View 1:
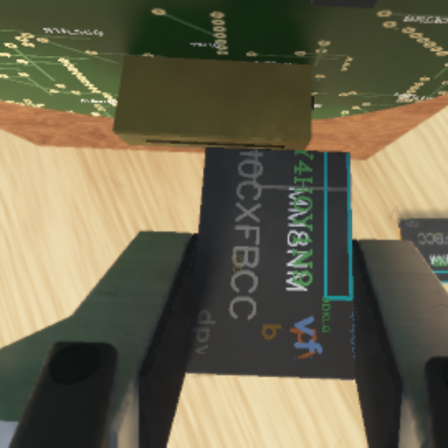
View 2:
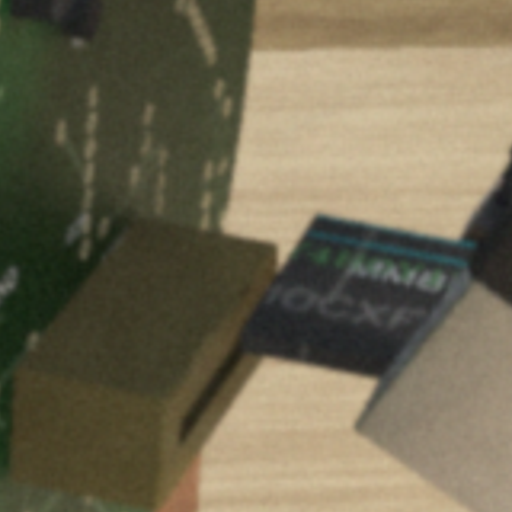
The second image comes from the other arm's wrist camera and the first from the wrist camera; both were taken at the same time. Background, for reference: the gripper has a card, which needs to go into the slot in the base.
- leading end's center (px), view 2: (277,279)
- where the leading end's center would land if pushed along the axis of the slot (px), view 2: (262,276)
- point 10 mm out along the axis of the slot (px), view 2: (329,395)
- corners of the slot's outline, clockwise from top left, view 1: (142,139), (284,145), (283,148), (145,142)
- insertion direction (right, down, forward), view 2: [-0.97, -0.19, 0.17]

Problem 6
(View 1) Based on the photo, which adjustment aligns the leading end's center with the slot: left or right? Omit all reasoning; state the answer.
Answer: left

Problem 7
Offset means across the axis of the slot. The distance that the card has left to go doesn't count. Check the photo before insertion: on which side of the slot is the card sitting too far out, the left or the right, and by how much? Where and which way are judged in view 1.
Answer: The right, 11 mm
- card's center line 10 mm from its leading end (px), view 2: (382,300)
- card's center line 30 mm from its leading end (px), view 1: (270,359)

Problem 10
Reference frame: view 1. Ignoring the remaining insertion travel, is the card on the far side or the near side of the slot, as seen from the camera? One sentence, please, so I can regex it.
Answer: It is on the near side.

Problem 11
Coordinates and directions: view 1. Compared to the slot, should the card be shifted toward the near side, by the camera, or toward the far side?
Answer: Toward the far side, 5 mm.
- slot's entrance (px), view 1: (214,143)

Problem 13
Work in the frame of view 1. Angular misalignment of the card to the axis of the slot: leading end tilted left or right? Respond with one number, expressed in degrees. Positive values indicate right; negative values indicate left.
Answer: 0

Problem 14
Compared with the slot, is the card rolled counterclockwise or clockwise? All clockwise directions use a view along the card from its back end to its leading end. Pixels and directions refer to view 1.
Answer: counterclockwise
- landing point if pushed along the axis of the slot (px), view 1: (278,141)
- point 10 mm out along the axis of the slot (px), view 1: (209,203)
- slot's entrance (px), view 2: (223,373)
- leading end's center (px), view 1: (277,150)
